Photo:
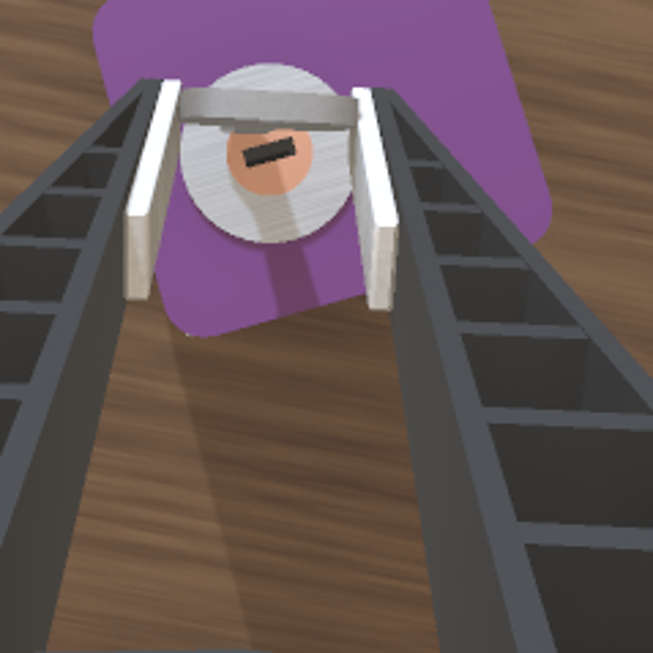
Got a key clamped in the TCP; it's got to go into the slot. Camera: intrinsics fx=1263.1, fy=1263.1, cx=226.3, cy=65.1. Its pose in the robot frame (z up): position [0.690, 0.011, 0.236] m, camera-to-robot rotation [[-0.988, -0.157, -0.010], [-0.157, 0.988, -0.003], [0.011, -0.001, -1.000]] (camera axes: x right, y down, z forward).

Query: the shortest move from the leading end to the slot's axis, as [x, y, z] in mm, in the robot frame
[-5.3, 3.3, 0.8]

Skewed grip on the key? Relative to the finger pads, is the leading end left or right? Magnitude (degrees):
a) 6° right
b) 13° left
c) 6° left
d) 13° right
c

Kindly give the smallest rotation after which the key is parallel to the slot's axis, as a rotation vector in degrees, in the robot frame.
[2, 6, 1]

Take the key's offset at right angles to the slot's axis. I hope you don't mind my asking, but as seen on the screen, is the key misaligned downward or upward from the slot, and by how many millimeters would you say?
Upward, 4.2 mm

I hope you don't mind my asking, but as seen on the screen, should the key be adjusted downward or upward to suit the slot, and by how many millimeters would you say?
Downward, 4.2 mm

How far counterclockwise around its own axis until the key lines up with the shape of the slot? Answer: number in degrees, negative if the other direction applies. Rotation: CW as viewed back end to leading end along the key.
19

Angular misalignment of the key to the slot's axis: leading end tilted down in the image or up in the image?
Up

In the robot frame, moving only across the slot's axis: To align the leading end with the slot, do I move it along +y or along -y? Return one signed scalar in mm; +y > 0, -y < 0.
3.3
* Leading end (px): (239, 125)
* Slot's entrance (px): (269, 152)
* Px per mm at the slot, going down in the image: 6.4
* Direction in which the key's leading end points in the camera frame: [-0.08, 0.09, 0.99]

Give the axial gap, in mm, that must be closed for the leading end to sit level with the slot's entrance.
Can't tell exactly from nearly end-on: roughly 0 to 16 mm. A look from the side would settle it.
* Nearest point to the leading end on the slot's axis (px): (269, 152)
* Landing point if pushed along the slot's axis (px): (239, 125)
